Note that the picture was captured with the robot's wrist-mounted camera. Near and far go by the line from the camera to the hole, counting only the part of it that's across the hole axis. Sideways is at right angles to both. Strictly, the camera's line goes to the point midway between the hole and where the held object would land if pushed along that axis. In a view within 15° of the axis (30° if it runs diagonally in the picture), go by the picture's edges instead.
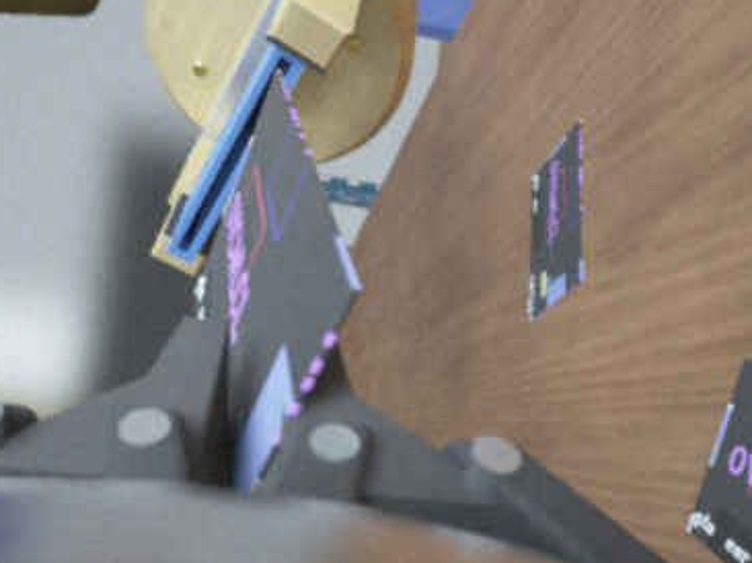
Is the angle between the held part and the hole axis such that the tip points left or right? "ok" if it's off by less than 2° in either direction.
left

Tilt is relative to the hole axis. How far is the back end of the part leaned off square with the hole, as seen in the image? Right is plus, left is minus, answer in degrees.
7°
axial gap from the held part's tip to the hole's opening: 17.3 mm

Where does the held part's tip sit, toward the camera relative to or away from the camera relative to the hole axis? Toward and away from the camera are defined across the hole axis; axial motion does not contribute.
toward

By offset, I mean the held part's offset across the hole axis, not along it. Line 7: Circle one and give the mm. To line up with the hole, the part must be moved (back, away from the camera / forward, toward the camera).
Back, away from the camera, 2.6 mm
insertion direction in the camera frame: [0.03, -0.62, 0.79]
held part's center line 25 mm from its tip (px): (237, 243)
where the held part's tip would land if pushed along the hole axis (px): (243, 160)

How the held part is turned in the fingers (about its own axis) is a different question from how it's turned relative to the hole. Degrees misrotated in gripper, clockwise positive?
+17°

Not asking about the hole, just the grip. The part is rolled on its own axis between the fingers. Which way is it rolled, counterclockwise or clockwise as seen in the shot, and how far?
Clockwise, 17°

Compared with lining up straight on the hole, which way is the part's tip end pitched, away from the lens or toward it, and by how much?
Away from the lens, 6°

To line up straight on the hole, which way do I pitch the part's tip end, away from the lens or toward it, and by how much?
Toward the lens, 6°
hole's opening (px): (229, 166)

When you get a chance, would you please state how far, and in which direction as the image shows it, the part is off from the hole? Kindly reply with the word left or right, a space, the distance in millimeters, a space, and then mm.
right 2.7 mm

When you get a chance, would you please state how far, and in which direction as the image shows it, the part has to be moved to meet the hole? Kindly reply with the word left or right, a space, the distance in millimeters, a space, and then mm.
left 2.7 mm

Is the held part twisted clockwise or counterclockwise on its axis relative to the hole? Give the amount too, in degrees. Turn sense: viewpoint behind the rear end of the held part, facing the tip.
counterclockwise, 8°
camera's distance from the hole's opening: 16.3 cm
